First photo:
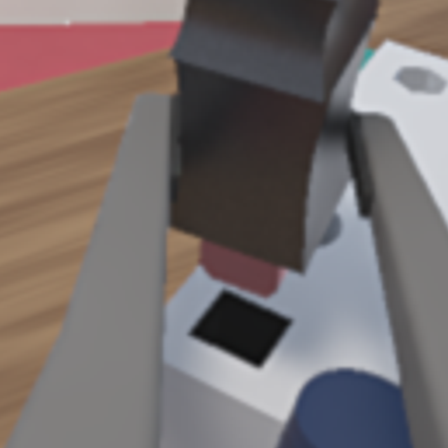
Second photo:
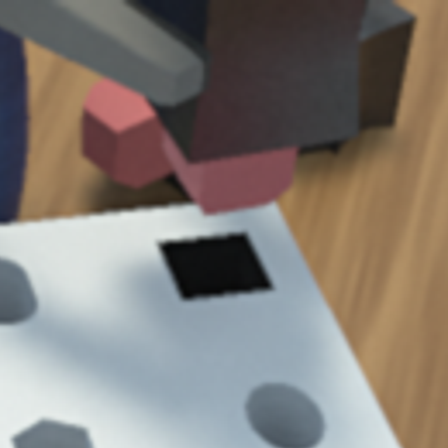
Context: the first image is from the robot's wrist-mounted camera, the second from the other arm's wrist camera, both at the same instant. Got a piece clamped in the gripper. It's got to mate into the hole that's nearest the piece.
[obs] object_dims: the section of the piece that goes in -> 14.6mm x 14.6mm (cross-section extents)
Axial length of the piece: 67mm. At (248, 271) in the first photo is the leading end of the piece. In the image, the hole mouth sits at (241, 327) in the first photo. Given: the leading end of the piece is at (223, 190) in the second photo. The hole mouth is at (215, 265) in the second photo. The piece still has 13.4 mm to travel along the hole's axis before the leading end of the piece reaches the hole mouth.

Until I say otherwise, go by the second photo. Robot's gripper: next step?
Roll the piece 6 degrees clockwise, as seen from its top. Then guide it straight in.
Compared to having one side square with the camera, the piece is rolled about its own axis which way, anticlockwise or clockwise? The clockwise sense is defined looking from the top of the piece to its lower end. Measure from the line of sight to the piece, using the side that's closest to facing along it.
Anticlockwise
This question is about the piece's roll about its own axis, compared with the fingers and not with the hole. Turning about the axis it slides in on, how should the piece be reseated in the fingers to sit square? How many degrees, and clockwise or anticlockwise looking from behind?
22 degrees anticlockwise
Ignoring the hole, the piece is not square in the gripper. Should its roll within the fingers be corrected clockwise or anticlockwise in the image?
Anticlockwise
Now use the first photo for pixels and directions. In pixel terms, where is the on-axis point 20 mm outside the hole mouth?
(252, 241)
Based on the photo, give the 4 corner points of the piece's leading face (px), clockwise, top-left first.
(231, 244), (285, 263), (266, 299), (211, 278)
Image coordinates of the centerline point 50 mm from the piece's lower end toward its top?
(279, 31)
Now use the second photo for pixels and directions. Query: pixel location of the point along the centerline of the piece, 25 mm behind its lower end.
(242, 33)
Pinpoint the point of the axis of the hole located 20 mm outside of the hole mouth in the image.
(228, 152)
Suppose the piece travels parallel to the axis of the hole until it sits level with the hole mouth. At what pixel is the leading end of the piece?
(214, 265)
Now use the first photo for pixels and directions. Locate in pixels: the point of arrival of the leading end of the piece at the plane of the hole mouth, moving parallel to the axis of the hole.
(241, 327)
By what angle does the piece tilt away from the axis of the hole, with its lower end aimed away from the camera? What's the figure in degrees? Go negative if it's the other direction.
0
